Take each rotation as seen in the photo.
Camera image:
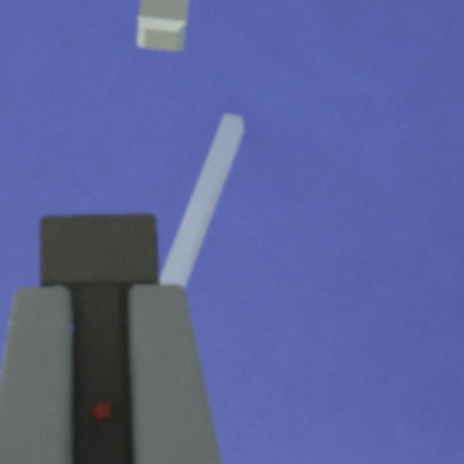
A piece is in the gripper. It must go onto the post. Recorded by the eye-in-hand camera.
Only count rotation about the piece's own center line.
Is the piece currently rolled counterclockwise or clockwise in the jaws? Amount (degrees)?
0°
